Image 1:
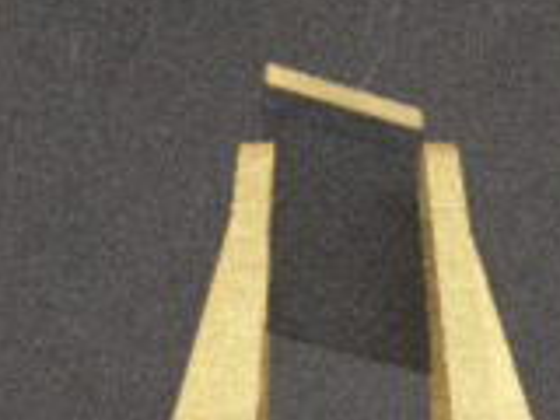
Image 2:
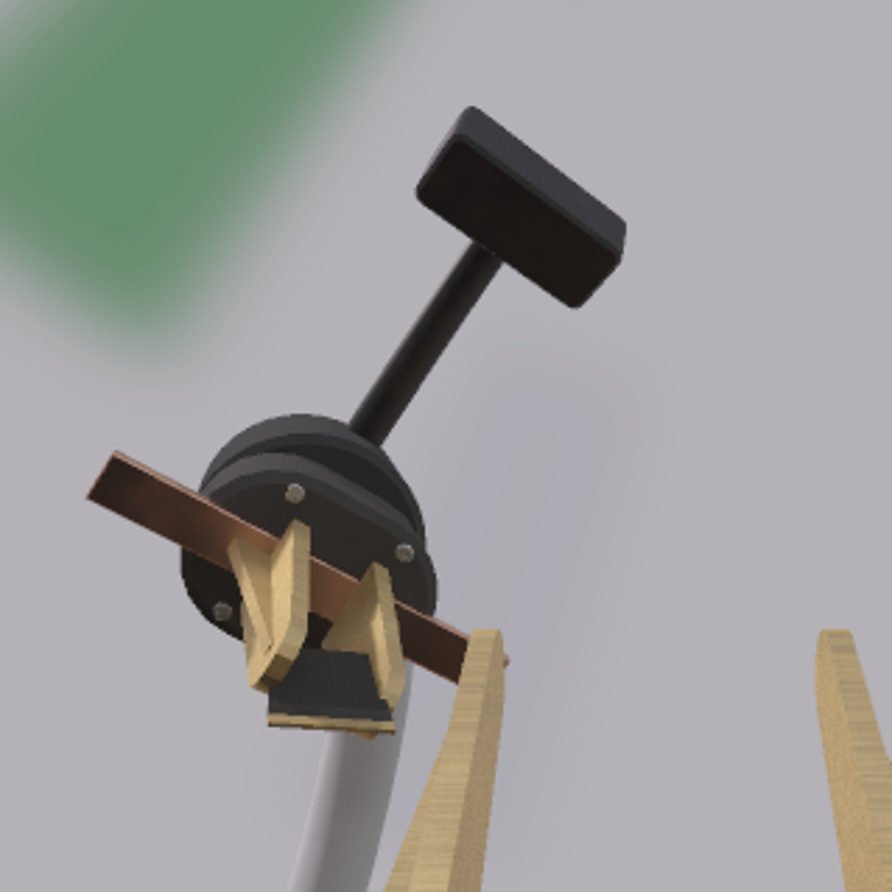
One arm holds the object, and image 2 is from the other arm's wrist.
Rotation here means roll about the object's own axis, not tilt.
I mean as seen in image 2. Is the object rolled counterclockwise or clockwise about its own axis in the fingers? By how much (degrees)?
Counterclockwise, 22°
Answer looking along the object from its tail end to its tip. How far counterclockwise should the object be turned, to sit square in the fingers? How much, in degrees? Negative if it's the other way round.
22
